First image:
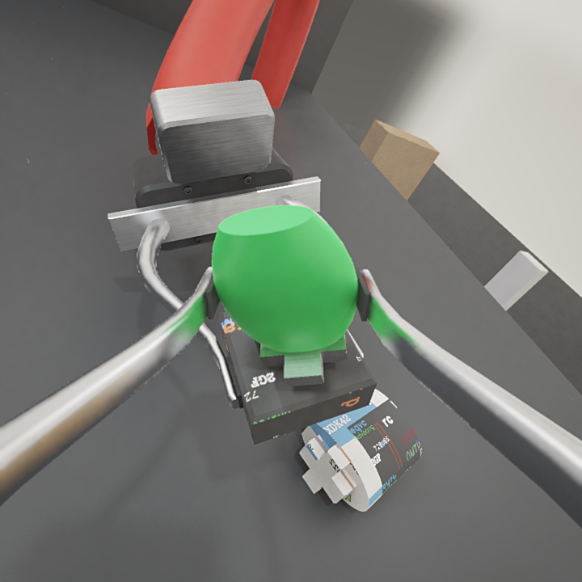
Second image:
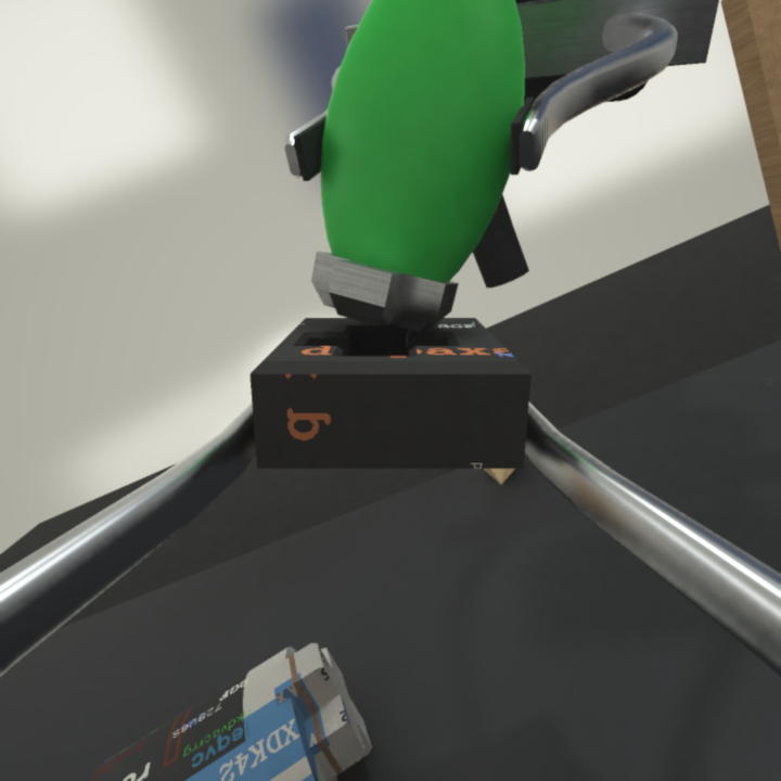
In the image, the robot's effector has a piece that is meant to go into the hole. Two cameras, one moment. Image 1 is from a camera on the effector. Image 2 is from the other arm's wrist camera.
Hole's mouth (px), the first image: (296, 334)
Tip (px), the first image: (306, 353)
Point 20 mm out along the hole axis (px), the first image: (298, 297)
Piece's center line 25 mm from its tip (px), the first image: (293, 309)
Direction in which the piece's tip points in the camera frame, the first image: [0.18, 0.61, 0.77]
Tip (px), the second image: (378, 316)
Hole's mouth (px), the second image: (377, 338)
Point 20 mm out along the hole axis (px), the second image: (376, 224)
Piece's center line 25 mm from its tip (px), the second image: (405, 186)
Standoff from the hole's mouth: 3 mm
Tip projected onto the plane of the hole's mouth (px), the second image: (378, 329)
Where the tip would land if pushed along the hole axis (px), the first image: (306, 357)

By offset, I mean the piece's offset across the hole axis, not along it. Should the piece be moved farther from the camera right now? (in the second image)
No

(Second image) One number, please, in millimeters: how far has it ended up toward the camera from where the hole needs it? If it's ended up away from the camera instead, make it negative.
-10 mm

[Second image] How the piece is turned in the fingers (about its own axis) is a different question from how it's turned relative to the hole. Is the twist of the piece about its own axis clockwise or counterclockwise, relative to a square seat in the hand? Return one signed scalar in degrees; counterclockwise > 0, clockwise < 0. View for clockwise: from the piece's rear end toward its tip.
0

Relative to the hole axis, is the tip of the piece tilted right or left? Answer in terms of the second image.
Left

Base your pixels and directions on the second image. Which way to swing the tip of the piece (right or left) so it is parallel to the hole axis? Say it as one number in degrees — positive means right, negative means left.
12

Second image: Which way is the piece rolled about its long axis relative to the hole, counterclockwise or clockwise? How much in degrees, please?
20 degrees clockwise
